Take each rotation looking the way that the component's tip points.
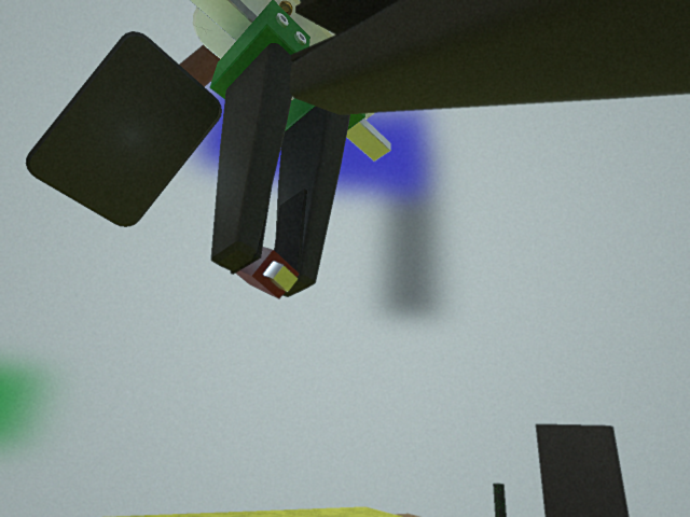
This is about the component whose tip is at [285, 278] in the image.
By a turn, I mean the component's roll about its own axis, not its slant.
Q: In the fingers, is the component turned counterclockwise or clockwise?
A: Counterclockwise

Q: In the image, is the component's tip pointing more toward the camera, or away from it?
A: Toward
